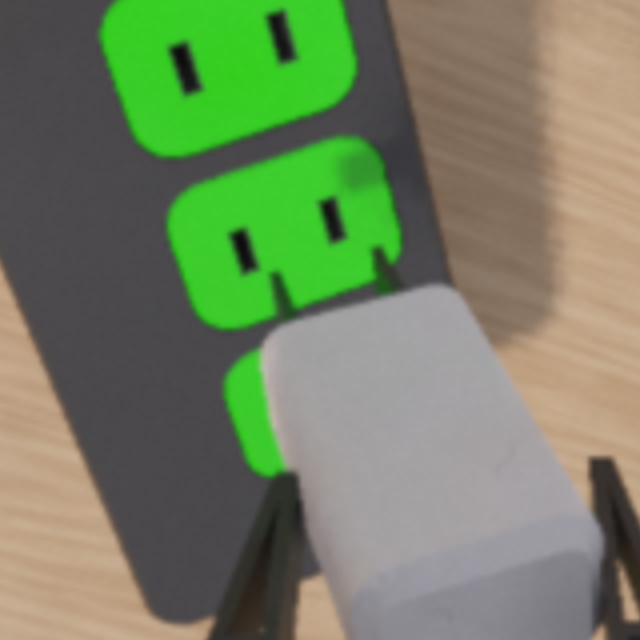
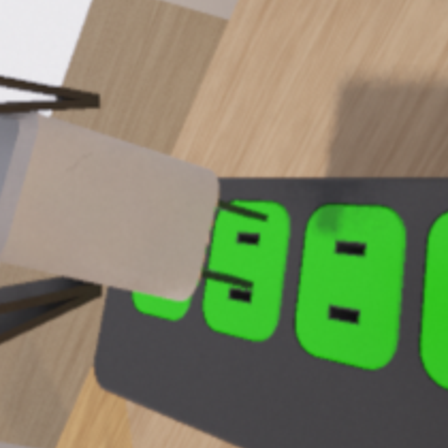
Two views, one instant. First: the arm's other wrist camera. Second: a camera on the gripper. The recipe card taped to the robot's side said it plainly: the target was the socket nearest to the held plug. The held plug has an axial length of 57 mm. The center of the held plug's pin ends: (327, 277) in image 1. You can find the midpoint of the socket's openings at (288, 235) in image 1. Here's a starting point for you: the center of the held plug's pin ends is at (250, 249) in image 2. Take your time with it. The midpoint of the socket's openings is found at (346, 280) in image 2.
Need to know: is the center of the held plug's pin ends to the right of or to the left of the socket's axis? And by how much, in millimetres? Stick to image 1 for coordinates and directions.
right, 2.3 mm
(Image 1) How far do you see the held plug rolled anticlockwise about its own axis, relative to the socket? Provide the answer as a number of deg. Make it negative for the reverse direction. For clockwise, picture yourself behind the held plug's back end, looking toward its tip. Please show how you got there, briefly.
Across its tip, its midline runs from (270, 292) to (383, 263)
Matched to the socket, that would run from (272, 297) to (382, 258)
So it's rolled about 7° clockwise
Answer: -7
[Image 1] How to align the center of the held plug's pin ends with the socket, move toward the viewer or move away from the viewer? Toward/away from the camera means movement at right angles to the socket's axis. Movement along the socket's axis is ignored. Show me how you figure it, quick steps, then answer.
Image 1: tip at (327, 277), socket at (288, 235)
Image 2: tip at (250, 249), socket at (346, 280)
Let g be the gap along the axis, d the offset away from image 1's camera, and s the offset to the right in image 1
s ≈ 2.3 mm
In image 1 it looks 6.6 mm out along the axis: 0.56 g + 0.83 d - 0.01 s = 6.6
In image 2 it looks 17.9 mm out along the axis: 0.64 g - 0.75 d + 0.16 s = 17.9
Solving: g = 20.5 mm, d = -5.9 mm
Answer: away
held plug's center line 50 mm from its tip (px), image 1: (462, 571)
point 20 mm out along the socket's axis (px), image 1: (325, 318)
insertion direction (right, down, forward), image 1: [-0.29, -0.42, 0.86]
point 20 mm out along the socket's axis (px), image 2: (275, 261)
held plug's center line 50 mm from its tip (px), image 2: (26, 187)
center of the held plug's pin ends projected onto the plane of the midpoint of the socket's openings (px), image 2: (323, 269)
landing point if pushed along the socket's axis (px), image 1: (289, 195)
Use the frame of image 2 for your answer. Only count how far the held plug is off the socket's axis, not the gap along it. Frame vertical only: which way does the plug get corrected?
Toward the bottom
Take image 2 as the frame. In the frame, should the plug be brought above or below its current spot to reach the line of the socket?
Below
